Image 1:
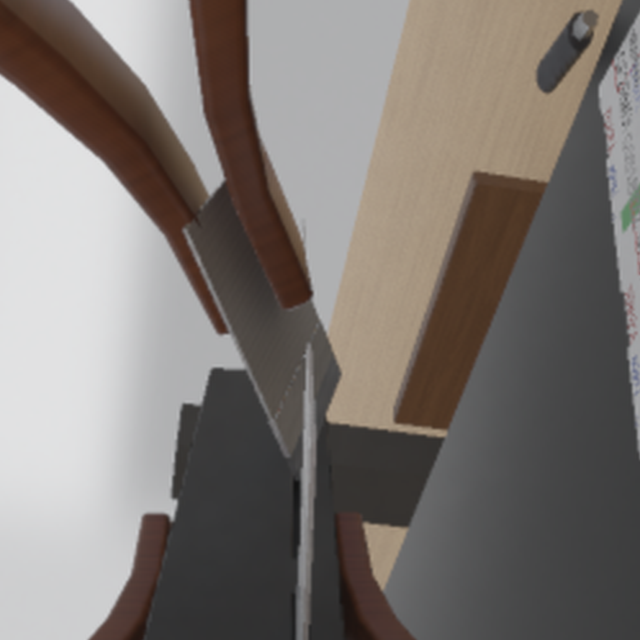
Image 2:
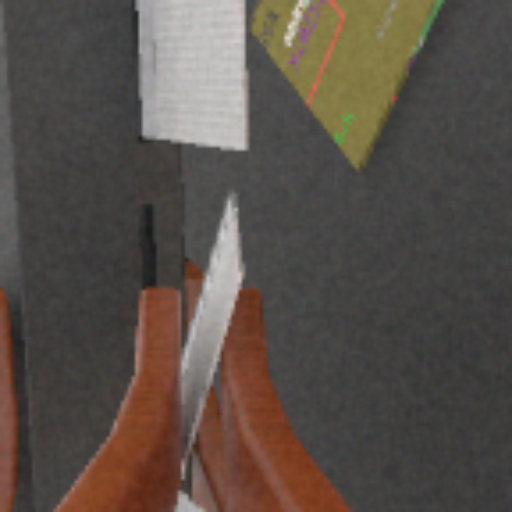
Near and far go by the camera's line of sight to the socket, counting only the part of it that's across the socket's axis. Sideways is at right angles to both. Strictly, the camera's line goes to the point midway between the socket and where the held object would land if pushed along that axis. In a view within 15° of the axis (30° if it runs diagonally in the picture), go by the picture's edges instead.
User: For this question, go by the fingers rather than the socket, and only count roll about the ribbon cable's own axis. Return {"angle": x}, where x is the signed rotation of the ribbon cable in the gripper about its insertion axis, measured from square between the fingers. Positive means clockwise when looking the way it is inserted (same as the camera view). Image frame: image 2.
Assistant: {"angle": 16}

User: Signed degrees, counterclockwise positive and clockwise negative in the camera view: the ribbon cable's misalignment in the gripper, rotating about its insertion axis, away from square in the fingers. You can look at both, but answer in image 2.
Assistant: -16°

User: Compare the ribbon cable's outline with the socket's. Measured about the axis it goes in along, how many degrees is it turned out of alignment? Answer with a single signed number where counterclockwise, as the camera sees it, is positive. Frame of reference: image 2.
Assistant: -16 degrees

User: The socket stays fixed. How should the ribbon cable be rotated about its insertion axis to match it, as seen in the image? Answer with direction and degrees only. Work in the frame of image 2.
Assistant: counterclockwise 16 degrees

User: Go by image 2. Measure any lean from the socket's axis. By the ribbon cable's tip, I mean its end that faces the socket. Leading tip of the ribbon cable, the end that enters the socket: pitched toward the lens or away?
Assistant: Away

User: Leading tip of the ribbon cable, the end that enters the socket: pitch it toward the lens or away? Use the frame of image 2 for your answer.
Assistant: Toward the lens

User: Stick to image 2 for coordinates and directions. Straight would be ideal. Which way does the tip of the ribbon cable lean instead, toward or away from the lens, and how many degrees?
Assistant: Away from the lens, 17°

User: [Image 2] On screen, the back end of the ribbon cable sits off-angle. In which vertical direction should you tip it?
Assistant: Up

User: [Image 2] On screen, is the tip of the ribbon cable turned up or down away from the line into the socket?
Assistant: up

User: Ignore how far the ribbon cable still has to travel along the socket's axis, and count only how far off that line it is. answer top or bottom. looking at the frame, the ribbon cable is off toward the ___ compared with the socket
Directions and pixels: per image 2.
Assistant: top

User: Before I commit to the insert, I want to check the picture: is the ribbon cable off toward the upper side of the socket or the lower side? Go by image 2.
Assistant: It's off toward the upper side in the picture.

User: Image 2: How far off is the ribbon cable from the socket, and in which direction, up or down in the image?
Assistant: 5.2 mm up
